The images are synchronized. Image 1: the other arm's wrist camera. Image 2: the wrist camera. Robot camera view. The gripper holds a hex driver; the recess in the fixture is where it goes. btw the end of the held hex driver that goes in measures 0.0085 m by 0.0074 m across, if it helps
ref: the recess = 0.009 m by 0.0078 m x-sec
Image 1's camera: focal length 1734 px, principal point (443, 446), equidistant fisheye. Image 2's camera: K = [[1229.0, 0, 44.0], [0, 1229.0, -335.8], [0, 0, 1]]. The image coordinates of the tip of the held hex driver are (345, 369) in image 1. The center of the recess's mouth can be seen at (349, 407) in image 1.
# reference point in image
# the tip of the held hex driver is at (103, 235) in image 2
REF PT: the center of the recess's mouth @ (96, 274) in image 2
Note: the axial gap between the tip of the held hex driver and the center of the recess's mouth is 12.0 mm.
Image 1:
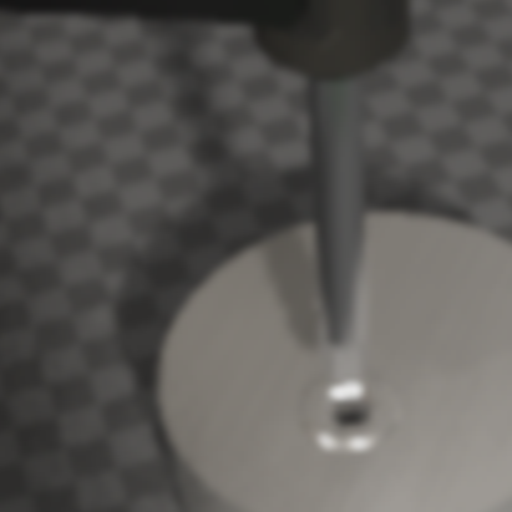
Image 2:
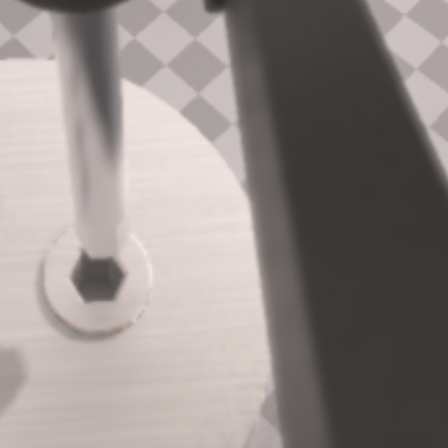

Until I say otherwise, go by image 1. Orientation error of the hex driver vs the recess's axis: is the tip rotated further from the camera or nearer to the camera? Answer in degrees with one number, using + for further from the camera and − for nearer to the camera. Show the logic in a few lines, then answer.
If it were straight, the hex driver would be seen about 42° from end-on
It's seen about 43° from end-on
Its top leans 43 - 42 = 1° further from the camera, so its tip points nearer to the camera
Final answer: -1
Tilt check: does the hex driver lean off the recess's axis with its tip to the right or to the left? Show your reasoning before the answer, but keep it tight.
Tip at (345, 369)
50 mm back along its center line: (336, 151)
If it were straight, that would be at (323, 156)
The difference has a component of 13.7 px to the right
At about 6.38 px/mm, that's 13.7 / 6.38 = 2.1 mm
Its top leans asin(2.1 / 50) = 2° that way, so its tip points to the left
Final answer: Left
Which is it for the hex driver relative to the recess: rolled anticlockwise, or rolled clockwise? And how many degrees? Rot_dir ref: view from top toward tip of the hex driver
Clockwise, 2°
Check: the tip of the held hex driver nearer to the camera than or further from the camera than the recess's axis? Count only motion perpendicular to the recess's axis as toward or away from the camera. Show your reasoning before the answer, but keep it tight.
Image 1: tip at (345, 369), recess at (349, 407)
Image 2: tip at (103, 235), recess at (96, 274)
Let g be the gap along the axis, d the offset away from image 1's camera, and s the offset to the right in image 1
s ≈ 0.1 mm
In image 1 it looks 6.8 mm out along the axis: 0.65 g + 0.76 d = 6.8
In image 2 it looks 5.5 mm out along the axis: 0.4 g - 0.46 d + 0.79 s = 5.5
Solving: g = 12.0 mm, d = -1.3 mm
Final answer: Nearer
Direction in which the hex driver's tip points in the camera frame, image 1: [-0.01, 0.65, 0.76]
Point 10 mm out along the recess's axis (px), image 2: (96, 246)
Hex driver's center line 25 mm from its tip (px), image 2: (95, 149)
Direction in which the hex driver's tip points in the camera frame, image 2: [0.07, 0.78, 0.62]
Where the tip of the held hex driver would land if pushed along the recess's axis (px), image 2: (104, 269)
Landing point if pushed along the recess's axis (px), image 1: (350, 413)
